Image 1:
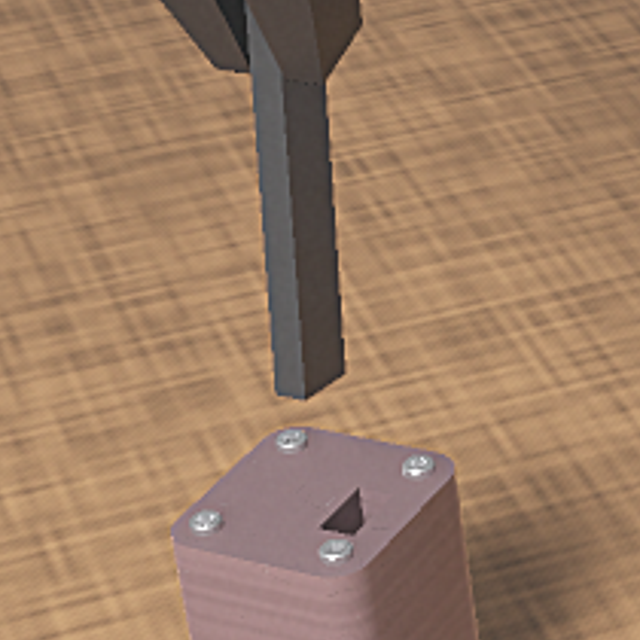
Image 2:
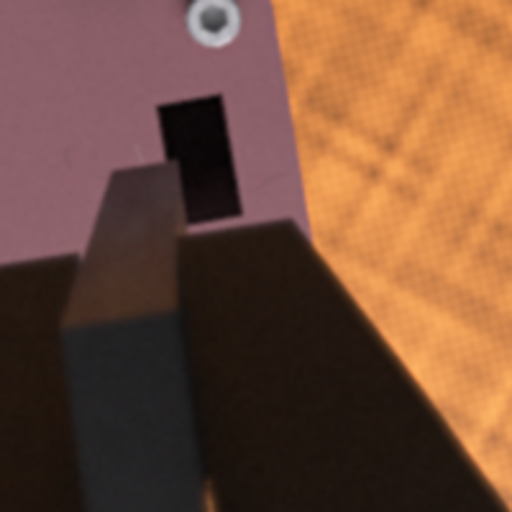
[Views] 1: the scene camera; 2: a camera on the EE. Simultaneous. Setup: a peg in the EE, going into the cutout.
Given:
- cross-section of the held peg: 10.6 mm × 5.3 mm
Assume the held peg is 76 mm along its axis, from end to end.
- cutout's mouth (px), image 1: (356, 511)
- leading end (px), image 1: (310, 384)
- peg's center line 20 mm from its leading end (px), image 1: (301, 257)
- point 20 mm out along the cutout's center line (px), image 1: (338, 396)
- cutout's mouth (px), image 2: (199, 160)
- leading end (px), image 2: (154, 230)
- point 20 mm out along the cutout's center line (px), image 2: (209, 216)
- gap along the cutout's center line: 21.1 mm
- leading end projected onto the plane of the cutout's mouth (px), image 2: (149, 170)
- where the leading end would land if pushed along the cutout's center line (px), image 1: (330, 506)

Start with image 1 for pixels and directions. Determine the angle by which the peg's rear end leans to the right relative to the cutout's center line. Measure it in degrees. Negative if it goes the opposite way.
4

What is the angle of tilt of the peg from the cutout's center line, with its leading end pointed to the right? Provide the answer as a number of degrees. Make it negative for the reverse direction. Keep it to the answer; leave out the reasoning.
-4

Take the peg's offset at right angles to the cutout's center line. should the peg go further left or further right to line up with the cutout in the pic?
further right

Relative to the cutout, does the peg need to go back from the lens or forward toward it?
Forward toward the lens, 2.7 mm.

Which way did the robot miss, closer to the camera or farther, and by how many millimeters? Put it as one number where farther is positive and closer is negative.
+2.7 mm

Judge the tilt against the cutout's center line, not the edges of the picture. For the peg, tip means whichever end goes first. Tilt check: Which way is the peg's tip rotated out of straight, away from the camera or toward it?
The tip is rotated 7° toward the camera.

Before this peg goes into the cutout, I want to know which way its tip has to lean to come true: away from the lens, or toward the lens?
Away from the lens

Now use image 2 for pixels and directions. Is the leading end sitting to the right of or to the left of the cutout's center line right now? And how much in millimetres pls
4.5 mm left

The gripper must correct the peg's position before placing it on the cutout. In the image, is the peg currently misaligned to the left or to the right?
To the left
